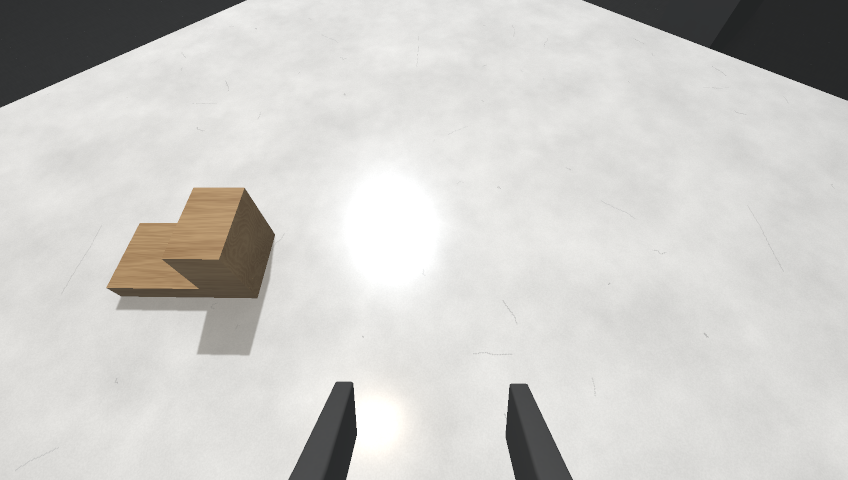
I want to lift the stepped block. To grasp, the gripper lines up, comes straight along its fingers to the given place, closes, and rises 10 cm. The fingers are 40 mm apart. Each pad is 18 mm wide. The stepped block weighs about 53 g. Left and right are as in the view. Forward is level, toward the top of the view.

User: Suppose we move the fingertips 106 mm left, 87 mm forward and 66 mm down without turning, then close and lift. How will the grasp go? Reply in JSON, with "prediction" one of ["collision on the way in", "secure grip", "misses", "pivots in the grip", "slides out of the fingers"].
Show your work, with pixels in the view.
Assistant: Open fingertips: [197, 253] and [270, 253]
Their height above the table: 29 mm
Way in: a finger hits the stepped block at [168, 258].
Answer: {"prediction": "collision on the way in"}

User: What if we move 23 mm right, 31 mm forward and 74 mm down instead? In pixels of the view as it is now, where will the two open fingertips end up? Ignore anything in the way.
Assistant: [435, 361] and [520, 362]

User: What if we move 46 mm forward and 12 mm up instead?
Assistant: [363, 238] and [495, 239]

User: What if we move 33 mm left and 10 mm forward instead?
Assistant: [239, 371] and [382, 372]
